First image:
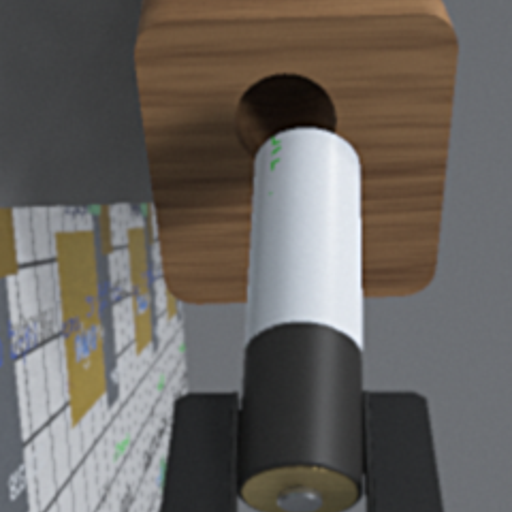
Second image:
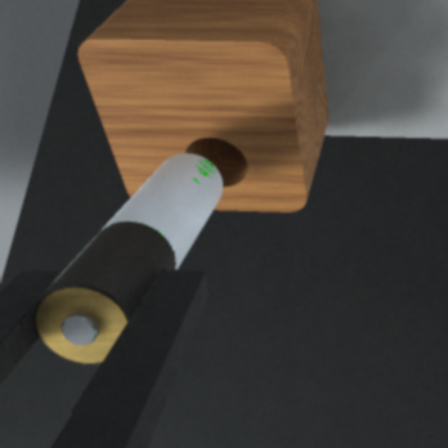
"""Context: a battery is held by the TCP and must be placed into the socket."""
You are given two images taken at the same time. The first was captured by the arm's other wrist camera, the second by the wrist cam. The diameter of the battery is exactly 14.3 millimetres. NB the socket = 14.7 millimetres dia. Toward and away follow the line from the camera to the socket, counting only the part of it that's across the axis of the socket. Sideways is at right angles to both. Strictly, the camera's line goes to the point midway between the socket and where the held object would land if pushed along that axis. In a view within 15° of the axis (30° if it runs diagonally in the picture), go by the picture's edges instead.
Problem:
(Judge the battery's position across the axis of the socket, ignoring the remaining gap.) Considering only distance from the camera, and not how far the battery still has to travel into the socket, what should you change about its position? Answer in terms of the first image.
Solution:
Move it closer to the camera
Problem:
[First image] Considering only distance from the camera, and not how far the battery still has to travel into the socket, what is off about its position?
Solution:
It is too far from the camera
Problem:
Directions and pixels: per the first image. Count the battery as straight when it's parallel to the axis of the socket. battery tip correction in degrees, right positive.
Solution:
-5.7
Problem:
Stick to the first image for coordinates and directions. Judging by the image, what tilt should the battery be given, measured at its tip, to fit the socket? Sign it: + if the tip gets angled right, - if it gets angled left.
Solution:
-5.7°
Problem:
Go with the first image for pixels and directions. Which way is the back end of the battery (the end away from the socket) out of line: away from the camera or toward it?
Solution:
Away from the camera
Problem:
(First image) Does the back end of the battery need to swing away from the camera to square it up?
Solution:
No
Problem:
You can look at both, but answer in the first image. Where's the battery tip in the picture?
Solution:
(307, 166)
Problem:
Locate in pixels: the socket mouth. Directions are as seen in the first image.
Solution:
(285, 122)
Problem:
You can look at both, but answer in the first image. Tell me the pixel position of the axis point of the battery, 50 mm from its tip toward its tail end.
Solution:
(300, 494)
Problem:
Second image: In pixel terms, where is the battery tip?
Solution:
(190, 183)
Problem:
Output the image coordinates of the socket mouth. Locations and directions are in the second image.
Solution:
(216, 163)
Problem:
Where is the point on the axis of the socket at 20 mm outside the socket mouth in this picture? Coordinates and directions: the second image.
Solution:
(187, 222)
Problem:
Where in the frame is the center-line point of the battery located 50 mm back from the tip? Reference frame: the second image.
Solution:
(82, 326)
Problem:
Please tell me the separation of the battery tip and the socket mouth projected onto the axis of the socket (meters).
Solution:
0.009 m
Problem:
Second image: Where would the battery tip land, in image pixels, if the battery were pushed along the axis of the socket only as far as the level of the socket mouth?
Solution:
(204, 156)
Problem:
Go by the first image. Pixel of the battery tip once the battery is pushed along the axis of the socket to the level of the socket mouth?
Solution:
(303, 133)
